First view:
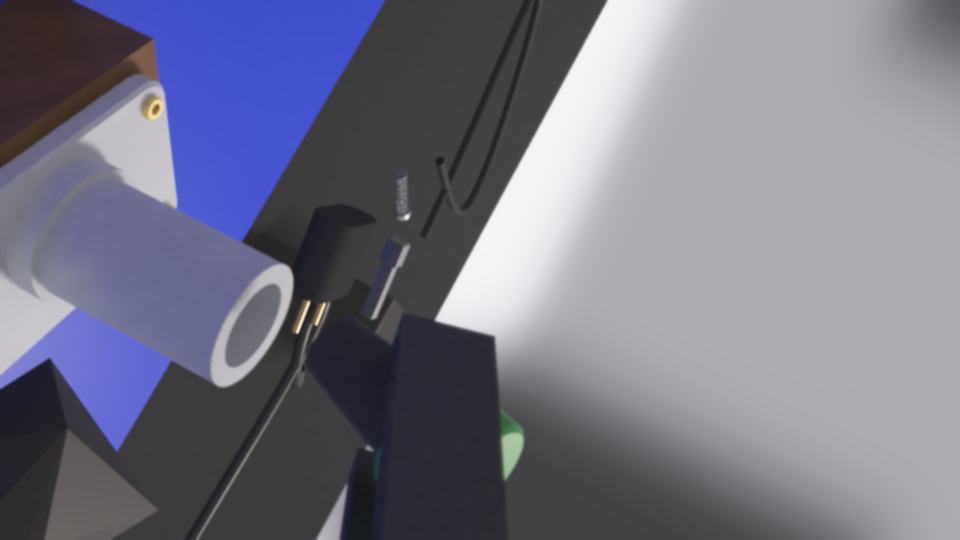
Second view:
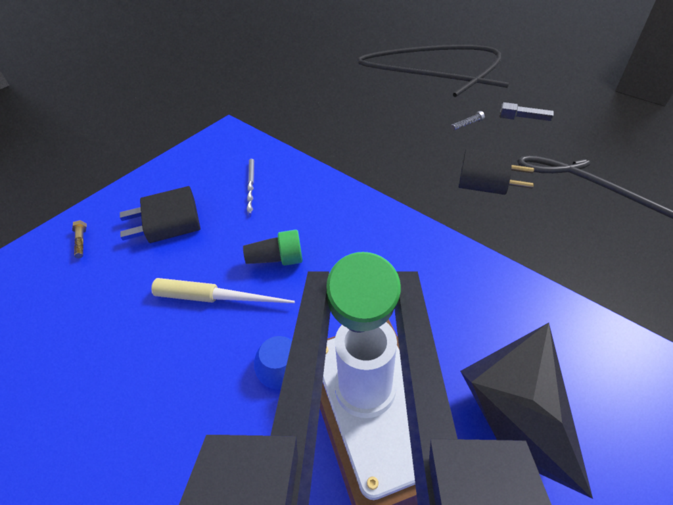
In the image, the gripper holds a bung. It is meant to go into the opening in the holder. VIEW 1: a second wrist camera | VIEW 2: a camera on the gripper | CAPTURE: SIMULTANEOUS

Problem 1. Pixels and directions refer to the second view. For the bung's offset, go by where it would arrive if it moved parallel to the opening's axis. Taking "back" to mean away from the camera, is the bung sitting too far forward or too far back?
too far back
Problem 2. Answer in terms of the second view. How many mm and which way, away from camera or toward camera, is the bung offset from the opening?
2 mm away from the camera.
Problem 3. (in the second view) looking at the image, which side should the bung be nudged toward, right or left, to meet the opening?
right
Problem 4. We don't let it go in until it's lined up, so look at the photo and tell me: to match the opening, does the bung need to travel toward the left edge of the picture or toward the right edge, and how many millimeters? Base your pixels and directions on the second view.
Toward the right edge, 3 mm
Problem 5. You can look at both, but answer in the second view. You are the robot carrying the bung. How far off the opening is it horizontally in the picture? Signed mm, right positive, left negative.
-3 mm
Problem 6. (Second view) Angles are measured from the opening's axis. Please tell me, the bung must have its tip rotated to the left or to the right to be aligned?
To the right.
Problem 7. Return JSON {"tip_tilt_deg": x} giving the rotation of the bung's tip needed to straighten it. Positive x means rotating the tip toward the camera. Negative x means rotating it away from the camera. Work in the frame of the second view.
{"tip_tilt_deg": 19}
